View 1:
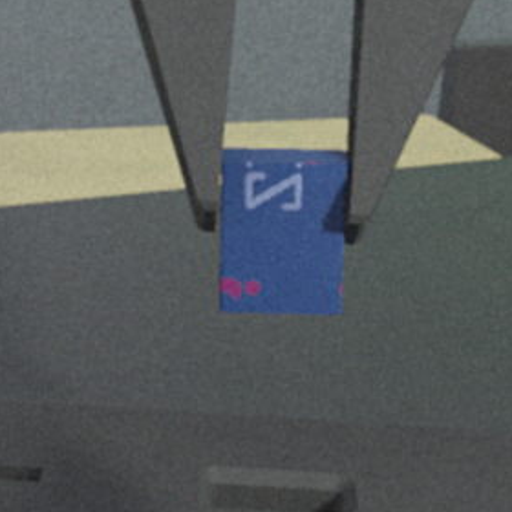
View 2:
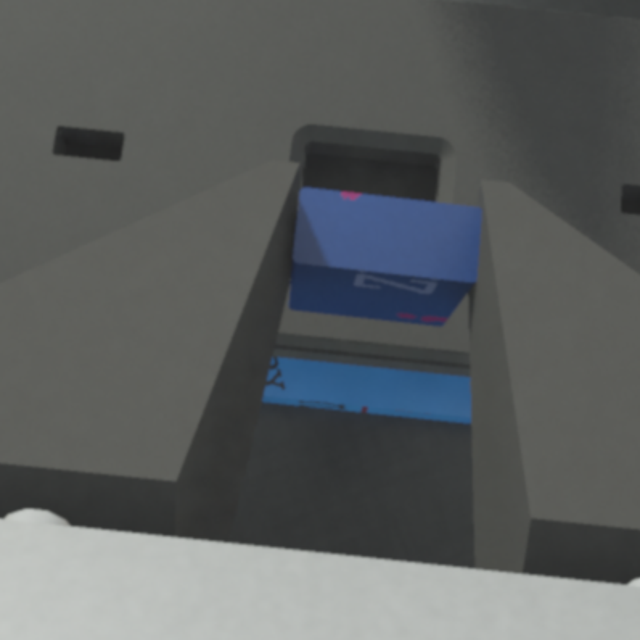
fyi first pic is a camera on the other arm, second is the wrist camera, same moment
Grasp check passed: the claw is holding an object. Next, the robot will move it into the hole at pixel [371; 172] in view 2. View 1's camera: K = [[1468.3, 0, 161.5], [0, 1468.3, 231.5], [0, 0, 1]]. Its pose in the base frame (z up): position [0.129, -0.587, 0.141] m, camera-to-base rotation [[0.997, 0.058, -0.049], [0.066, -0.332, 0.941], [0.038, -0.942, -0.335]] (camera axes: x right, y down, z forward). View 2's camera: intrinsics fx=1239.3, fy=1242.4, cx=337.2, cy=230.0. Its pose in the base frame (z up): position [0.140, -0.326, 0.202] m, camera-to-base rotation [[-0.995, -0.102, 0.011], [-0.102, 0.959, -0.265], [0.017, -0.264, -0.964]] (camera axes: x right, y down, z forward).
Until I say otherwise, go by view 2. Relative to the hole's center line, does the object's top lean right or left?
right
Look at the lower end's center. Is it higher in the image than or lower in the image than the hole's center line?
lower
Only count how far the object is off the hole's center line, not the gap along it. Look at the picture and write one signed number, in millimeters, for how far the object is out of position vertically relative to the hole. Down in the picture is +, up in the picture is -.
+22.3 mm
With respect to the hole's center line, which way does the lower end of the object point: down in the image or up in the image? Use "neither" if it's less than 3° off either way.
neither
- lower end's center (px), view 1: [279, 304]
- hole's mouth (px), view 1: [277, 490]
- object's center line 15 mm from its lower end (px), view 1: [282, 218]
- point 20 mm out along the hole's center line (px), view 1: [286, 373]
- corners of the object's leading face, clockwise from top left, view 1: [220, 293], [338, 296], [340, 315], [219, 312]
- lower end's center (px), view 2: [369, 286]
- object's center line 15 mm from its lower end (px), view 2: [379, 258]
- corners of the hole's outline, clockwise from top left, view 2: [305, 136], [443, 150], [438, 209], [298, 195]
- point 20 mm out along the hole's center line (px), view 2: [378, 125]
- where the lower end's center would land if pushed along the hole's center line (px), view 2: [363, 320]
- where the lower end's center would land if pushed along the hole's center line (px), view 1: [271, 424]
